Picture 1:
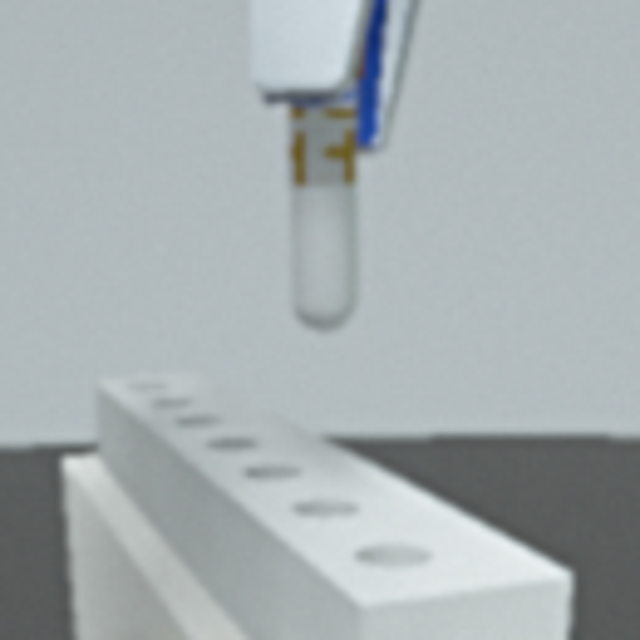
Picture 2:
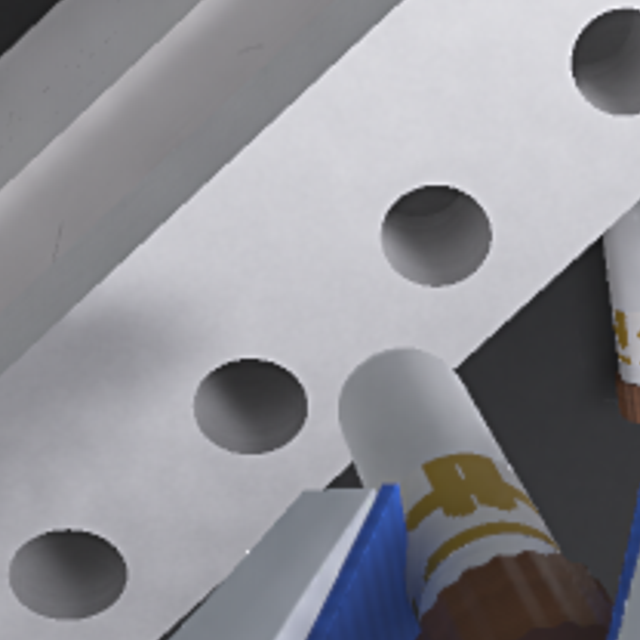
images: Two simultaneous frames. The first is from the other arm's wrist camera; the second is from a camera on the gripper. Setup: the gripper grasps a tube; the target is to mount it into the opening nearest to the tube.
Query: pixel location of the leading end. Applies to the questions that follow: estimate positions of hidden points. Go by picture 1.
(324,330)

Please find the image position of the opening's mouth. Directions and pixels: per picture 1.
(325,508)

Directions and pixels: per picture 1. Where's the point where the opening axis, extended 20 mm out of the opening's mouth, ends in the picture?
(326,379)

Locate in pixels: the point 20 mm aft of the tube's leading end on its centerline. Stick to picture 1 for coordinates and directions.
(322,202)

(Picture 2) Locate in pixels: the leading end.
(391,385)

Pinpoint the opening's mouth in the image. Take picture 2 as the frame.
(436,236)

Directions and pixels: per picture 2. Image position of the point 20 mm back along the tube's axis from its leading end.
(446,498)

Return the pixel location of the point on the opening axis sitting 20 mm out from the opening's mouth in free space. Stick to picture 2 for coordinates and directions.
(460,317)

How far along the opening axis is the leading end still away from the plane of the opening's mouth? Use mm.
27 mm

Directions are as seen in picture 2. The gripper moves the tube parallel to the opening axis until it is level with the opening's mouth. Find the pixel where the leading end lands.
(370,267)

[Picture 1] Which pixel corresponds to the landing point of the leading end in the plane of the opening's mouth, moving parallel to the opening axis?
(323,496)

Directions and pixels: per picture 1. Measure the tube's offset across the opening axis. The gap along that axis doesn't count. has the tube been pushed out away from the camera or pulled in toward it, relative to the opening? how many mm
pushed out away from the camera, 7 mm

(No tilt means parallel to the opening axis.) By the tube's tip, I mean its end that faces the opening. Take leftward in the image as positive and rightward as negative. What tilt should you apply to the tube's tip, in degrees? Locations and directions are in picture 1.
2°

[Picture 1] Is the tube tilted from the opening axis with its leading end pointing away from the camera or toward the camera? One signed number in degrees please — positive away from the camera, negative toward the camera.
7

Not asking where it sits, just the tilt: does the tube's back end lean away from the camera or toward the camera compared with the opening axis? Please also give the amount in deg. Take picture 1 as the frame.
7 degrees toward

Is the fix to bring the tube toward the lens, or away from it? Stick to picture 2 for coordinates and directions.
Toward the lens, 2 mm.

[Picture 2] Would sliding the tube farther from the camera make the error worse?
Yes
